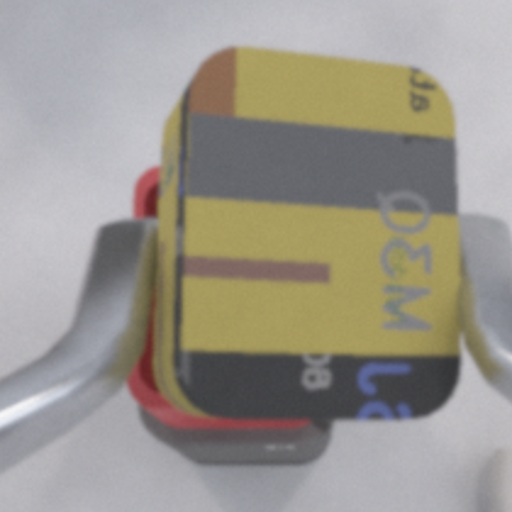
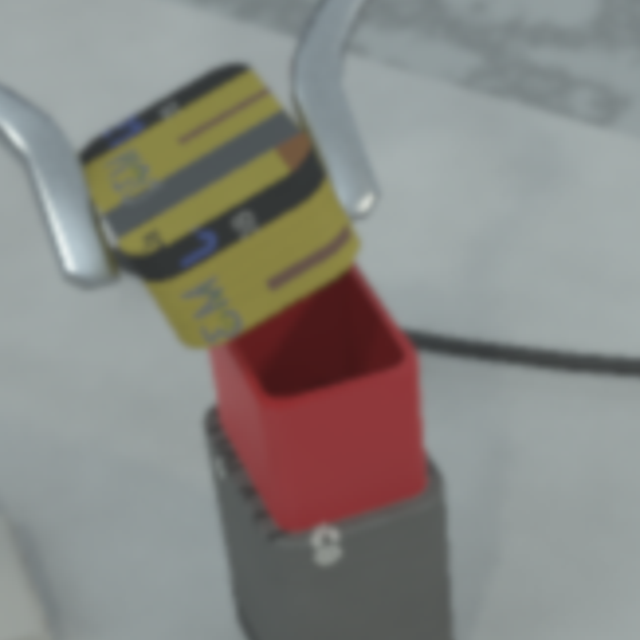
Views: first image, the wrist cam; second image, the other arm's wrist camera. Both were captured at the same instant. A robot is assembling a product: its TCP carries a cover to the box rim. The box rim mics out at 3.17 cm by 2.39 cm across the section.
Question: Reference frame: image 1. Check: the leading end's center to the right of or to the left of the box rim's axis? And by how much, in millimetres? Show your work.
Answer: Leading end at [280, 256], box rim at [224, 282]
Gap along the axis ≈ 14.5 mm
Pushed straight on, it lands at [283, 288]
Its miss has a component of 59.6 px to the right
Scale that way ≈ 8.03 px/mm
Offset = 59.6 / 8.03 = 7.4 mm
Answer: Right, 7.4 mm

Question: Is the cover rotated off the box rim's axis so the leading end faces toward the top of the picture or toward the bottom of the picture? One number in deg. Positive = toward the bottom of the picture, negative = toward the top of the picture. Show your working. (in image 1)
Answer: Leading end at [280, 256]
10 mm back along its center line: [308, 242]
If it were straight, that would be at [277, 228]
The difference has a component of 12.0 px toward the bottom of the picture
At about 9.56 px/mm, that's 12.0 / 9.56 = 1.3 mm
Its top leans asin(1.3 / 10) = 7° that way, so its leading end points toward the top of the picture
Answer: -7

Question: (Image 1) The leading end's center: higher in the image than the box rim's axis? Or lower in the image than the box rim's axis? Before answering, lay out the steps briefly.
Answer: Leading end at [280, 256], box rim at [224, 282]
Gap along the axis ≈ 14.5 mm
Pushed straight on, it lands at [283, 288]
Its miss has a component of 6.0 px toward the bottom of the picture
Scale that way ≈ 7.77 px/mm
Offset = 6.0 / 7.77 = 0.8 mm
Answer: Lower

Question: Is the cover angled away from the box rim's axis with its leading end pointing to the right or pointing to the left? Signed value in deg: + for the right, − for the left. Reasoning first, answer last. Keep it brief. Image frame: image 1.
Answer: Leading end at [280, 256]
10 mm back along its center line: [308, 242]
If it were straight, that would be at [277, 228]
The difference has a component of 30.8 px to the right
At about 10.02 px/mm, that's 30.8 / 10.02 = 3.1 mm
Its top leans asin(3.1 / 10) = 18° that way, so its leading end points to the left
Answer: -18
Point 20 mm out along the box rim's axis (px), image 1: [208, 234]
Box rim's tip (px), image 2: [307, 326]
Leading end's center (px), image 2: [243, 250]
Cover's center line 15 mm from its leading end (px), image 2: [192, 160]
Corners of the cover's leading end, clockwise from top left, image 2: [125, 246], [290, 149], [373, 255], [191, 362]
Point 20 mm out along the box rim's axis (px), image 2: [292, 206]
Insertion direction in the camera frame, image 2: [0.00, 0.65, 0.76]
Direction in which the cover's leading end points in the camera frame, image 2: [0.33, 0.61, 0.72]
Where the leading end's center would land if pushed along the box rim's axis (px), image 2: [256, 336]

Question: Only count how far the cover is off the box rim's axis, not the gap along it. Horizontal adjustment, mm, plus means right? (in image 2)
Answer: 7.4 mm
